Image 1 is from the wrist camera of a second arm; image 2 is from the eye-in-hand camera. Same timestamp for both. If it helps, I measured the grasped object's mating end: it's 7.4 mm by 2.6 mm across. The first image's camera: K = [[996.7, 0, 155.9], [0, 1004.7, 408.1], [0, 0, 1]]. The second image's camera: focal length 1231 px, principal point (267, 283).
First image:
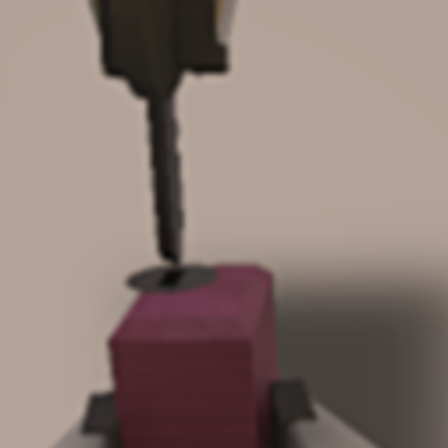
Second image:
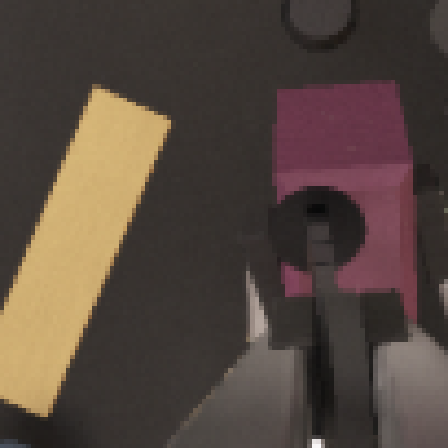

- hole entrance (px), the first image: (171, 277)
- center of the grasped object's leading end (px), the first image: (173, 259)
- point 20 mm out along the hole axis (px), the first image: (158, 134)
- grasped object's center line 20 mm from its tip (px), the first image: (164, 120)
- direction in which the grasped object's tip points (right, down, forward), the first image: [0.07, 0.83, 0.56]
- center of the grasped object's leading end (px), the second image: (316, 222)
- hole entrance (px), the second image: (317, 230)
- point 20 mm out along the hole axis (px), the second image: (320, 305)
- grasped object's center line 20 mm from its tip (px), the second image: (329, 315)
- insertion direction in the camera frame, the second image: [0.01, -0.49, 0.87]
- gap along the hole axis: 2.0 mm
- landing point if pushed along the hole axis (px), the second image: (315, 215)
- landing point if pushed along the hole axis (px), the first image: (174, 272)
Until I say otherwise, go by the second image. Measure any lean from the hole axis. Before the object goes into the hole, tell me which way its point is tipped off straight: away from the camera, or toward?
Toward
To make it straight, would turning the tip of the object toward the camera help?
No
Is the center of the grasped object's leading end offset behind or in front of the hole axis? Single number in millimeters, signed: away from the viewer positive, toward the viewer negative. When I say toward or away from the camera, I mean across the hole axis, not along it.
-2.3
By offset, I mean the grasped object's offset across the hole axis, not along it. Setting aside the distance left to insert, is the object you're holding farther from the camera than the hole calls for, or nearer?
Nearer
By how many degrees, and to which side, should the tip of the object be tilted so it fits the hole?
3° to the right
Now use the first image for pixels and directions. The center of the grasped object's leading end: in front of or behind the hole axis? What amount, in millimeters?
2.2 mm behind
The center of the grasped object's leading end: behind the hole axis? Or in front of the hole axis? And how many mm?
2.2 mm behind
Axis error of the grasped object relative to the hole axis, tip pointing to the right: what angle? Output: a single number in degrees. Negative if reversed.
-1
